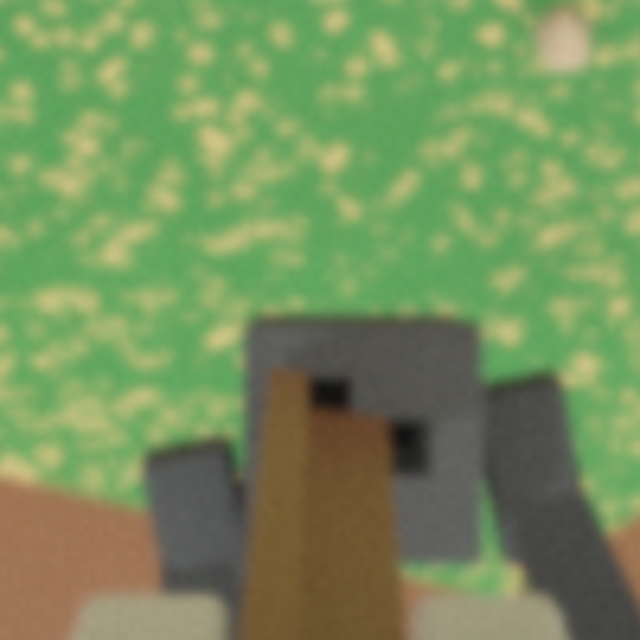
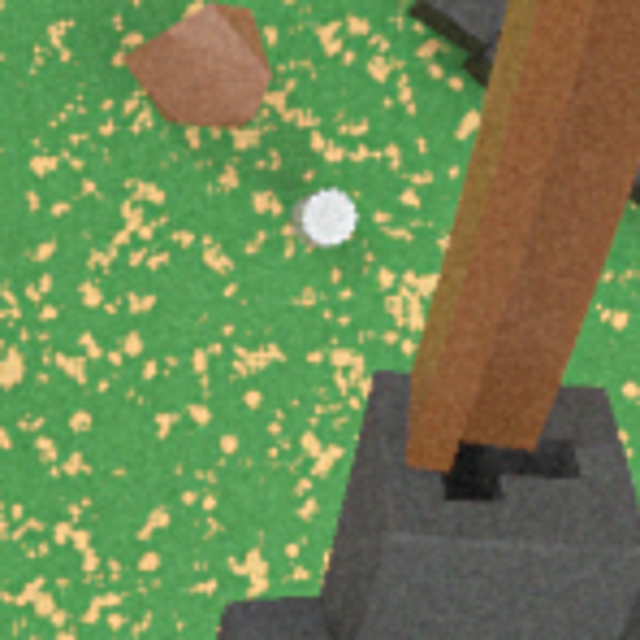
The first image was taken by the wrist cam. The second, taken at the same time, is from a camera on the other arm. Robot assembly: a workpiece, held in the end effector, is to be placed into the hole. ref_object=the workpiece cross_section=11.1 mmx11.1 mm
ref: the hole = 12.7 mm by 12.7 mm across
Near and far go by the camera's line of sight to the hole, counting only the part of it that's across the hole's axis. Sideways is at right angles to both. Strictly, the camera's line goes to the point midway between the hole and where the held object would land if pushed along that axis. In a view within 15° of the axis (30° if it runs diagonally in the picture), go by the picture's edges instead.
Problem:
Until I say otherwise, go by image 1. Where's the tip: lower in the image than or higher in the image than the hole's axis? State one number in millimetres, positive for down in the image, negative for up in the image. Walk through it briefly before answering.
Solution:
Tip at (324, 431), hole at (362, 446)
Gap along the axis ≈ 1.8 mm
Pushed straight in, it lands at (324, 429)
Its miss has a component of 16.7 px up in the image
Scale that way ≈ 10.7 px/mm
Offset = 16.7 / 10.7 = 1.6 mm
So: -1.6

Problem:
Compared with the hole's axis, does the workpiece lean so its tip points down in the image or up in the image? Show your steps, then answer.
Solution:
Tip at (324, 431)
50 mm back along its center line: (323, 611)
If it were straight, that would be at (326, 482)
The difference has a component of 130.7 px down in the image
At about 14.13 px/mm, that's 130.7 / 14.13 = 9.2 mm
Its back end leans asin(9.2 / 50) = 11° that way, so its tip points up in the image
So: up

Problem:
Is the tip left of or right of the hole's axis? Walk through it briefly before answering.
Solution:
Tip at (324, 431), hole at (362, 446)
Gap along the axis ≈ 1.8 mm
Pushed straight in, it lands at (324, 429)
Its miss has a component of 38.2 px left
Scale that way ≈ 10.73 px/mm
Offset = 38.2 / 10.73 = 3.6 mm
So: left
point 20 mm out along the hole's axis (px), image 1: (367, 465)
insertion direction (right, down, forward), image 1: [0.00, -0.05, 1.00]
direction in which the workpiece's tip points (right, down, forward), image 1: [0.00, -0.24, 0.97]
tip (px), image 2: (471, 425)
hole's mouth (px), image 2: (508, 455)
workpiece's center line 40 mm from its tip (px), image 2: (592, 39)
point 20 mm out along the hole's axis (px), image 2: (564, 259)
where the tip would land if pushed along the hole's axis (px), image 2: (467, 441)

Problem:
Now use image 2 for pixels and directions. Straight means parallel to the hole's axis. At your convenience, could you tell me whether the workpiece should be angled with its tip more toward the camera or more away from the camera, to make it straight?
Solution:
Toward

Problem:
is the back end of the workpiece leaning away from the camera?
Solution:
no
